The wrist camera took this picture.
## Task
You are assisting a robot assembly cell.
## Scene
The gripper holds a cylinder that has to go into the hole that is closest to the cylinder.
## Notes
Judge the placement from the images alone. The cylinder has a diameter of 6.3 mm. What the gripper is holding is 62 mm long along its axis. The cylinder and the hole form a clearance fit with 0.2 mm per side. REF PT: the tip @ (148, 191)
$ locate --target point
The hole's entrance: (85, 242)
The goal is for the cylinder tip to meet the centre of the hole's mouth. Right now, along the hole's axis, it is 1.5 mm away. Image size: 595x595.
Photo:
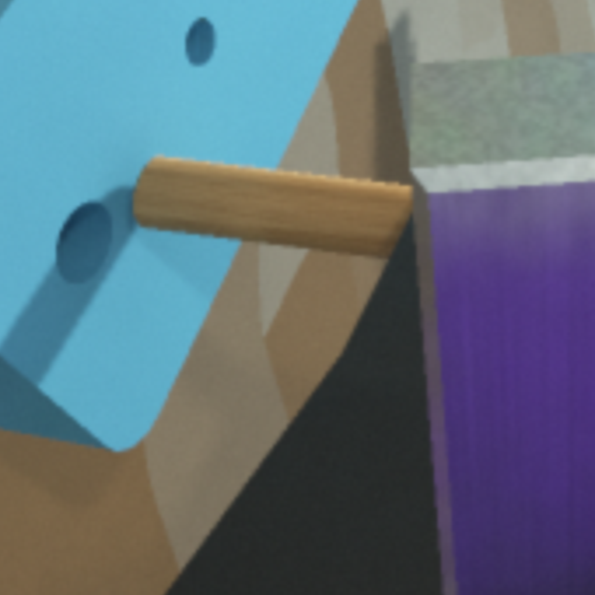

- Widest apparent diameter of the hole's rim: 85 px
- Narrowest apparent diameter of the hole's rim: 52 px
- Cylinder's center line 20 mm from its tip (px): (365, 218)
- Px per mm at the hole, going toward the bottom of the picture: 12.6
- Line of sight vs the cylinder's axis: 64°
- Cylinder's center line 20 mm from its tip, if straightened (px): (349, 214)
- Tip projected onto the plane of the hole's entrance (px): (134, 189)
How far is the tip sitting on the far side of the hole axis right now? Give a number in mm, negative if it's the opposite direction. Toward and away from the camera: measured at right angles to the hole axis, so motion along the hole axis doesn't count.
+5
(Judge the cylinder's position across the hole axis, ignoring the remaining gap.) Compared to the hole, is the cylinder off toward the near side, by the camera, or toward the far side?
Toward the far side, 5 mm.
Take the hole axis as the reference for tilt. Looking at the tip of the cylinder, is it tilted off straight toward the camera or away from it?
Toward
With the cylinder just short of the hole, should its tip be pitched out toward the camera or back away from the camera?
Back away from the camera
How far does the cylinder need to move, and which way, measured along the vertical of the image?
5 mm toward the bottom
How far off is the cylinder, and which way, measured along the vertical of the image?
5 mm toward the top
